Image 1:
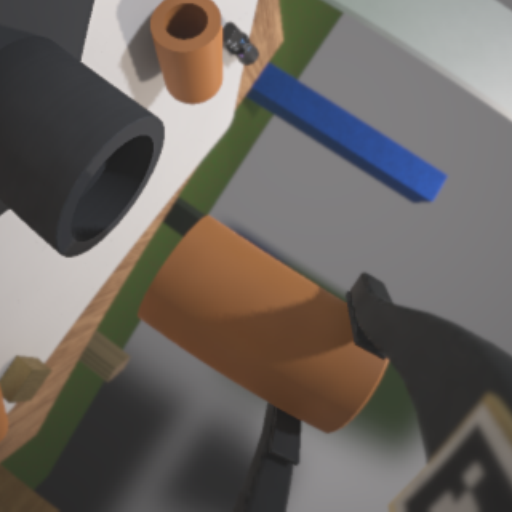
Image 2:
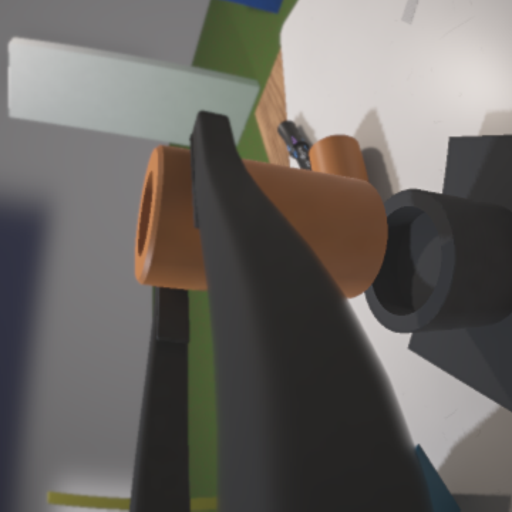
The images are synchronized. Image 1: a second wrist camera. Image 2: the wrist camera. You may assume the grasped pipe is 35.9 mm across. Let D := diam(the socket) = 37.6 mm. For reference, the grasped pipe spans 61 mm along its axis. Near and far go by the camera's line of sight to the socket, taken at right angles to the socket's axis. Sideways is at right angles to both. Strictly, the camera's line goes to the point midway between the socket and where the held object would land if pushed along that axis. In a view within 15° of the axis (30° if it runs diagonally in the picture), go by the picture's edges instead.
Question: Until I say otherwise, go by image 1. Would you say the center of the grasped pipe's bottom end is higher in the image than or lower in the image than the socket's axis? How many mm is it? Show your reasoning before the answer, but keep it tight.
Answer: Tip at (175, 267), socket at (114, 189)
Gap along the axis ≈ 27.3 mm
Pushed straight in, it lands at (101, 211)
Its miss has a component of 25.3 px toward the bottom of the picture
Scale that way ≈ 3.37 px/mm
Offset = 25.3 / 3.37 = 7.5 mm
Final answer: 7.5 mm lower
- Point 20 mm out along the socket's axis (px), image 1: (168, 229)
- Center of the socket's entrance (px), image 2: (402, 260)
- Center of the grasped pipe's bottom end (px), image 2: (349, 238)
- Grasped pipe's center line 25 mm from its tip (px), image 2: (275, 230)
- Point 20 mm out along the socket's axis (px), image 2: (356, 257)
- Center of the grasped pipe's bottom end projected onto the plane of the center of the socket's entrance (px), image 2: (414, 245)
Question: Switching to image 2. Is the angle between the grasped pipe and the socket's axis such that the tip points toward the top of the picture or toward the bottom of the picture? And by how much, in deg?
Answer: 0°
